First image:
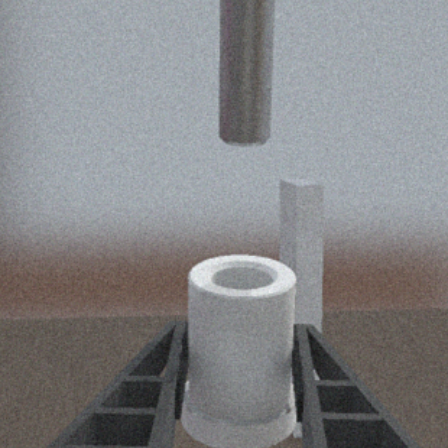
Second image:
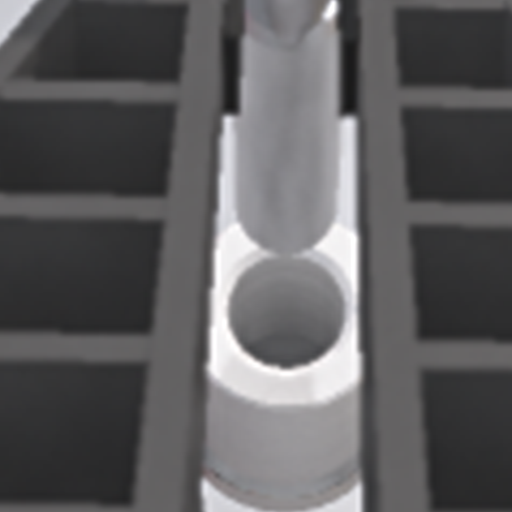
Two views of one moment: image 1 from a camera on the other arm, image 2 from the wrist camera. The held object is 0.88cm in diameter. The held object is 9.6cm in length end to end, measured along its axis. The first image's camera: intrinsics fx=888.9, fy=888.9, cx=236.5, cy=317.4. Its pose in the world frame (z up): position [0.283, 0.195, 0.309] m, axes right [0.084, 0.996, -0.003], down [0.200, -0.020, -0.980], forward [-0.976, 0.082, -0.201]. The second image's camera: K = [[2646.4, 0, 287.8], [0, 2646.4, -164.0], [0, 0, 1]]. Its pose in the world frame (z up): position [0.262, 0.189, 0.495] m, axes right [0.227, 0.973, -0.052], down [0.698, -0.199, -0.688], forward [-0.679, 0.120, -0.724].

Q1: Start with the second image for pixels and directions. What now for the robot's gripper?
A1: It's lined up and straight, so guide it straight in.
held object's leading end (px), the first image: (244, 141)
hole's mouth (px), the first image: (242, 274)
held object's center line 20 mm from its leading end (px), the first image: (247, 18)
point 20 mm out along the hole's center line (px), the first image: (244, 167)
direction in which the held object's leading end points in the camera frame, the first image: [-0.02, 0.90, 0.44]
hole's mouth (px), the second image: (286, 308)
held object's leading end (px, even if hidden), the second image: (286, 209)
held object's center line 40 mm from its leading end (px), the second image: (290, 10)
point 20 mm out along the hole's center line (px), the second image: (288, 232)
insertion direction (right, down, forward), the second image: [-0.01, 0.49, 0.87]
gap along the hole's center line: 25 mm
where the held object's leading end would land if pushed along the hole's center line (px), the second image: (284, 304)
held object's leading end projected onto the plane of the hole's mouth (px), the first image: (241, 273)
